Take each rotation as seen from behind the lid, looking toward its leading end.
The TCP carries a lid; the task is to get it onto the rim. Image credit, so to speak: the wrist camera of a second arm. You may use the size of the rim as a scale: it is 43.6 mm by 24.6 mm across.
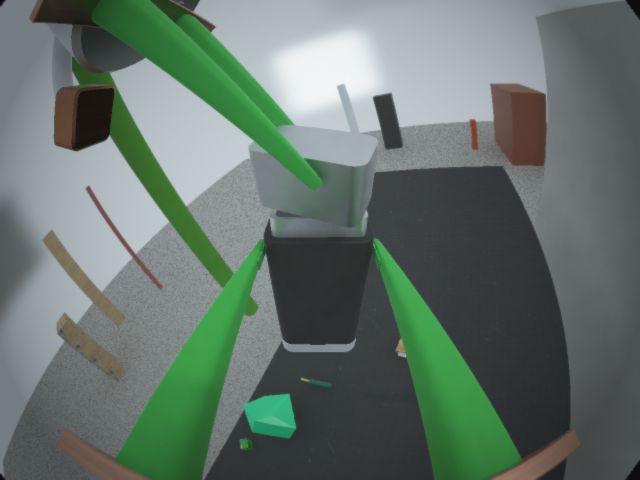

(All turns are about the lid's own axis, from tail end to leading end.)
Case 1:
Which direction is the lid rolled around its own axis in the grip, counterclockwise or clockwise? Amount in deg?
Clockwise, 22°
